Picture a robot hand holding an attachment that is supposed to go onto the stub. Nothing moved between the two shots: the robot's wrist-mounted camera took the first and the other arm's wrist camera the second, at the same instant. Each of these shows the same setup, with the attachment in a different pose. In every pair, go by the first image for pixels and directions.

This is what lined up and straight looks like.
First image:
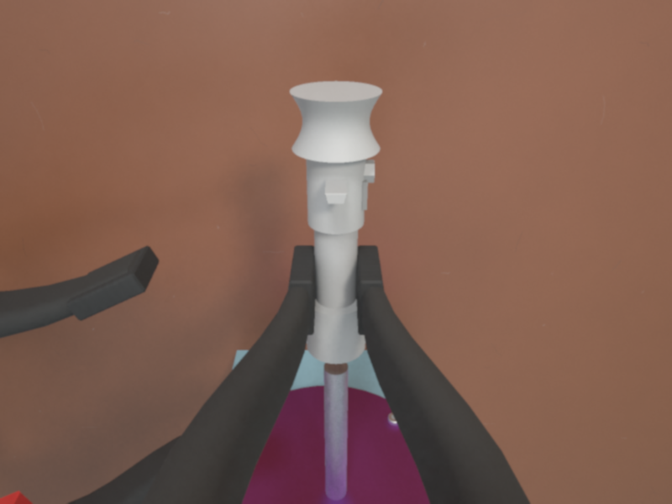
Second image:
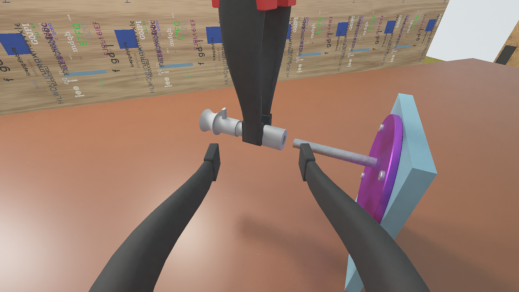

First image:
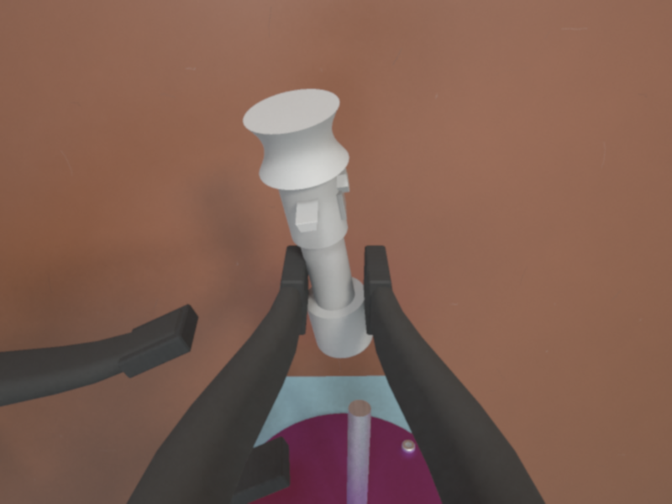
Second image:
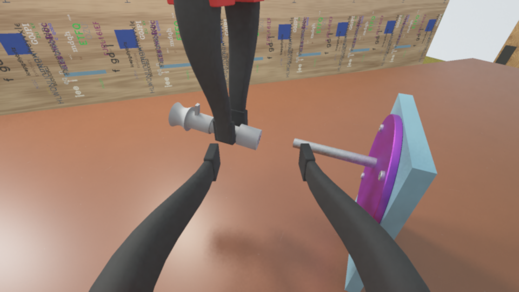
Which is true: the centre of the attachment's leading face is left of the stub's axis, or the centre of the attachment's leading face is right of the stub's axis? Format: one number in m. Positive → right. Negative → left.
-0.005
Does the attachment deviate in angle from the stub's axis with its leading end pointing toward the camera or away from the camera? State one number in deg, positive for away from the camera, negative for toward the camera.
10.7
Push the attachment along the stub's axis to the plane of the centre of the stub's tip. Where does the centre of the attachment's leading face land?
(343, 402)

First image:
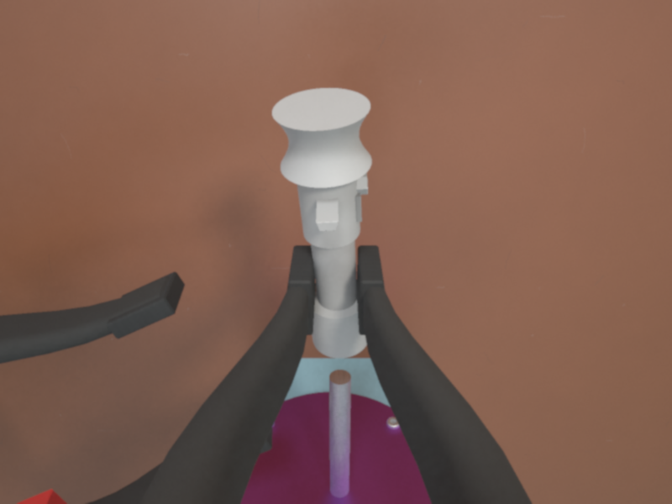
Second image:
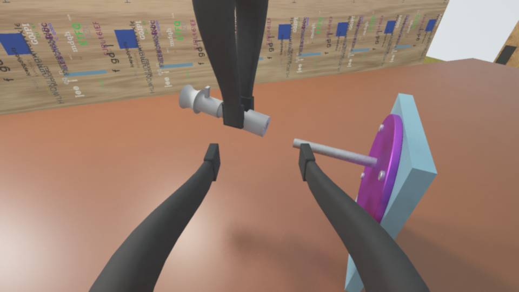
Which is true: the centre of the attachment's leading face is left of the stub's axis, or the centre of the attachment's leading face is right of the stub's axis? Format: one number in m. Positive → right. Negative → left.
0.000
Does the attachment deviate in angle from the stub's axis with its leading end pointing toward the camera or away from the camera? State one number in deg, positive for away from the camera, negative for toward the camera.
10.8
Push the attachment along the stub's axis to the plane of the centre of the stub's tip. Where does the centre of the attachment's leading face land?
(340, 394)

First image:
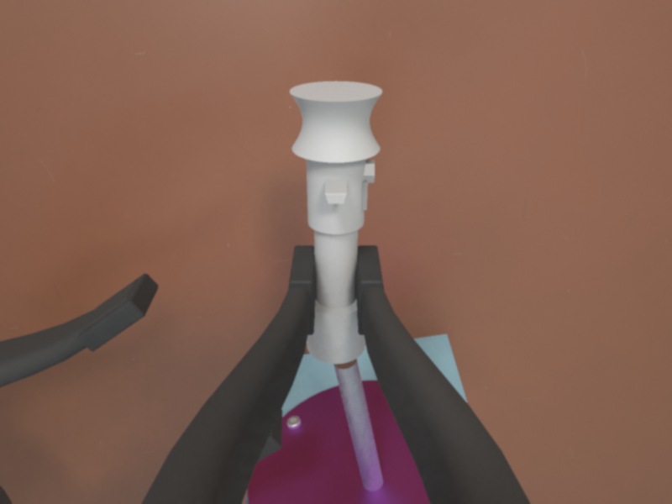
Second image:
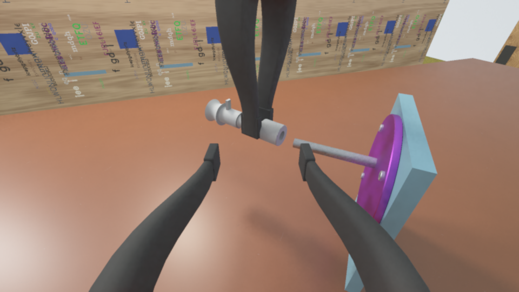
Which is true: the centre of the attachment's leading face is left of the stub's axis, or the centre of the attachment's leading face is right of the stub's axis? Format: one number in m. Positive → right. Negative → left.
-0.002
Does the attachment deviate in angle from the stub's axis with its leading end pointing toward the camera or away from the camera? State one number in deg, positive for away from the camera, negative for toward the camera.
1.7
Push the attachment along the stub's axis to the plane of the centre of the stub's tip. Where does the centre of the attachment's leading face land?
(342, 370)
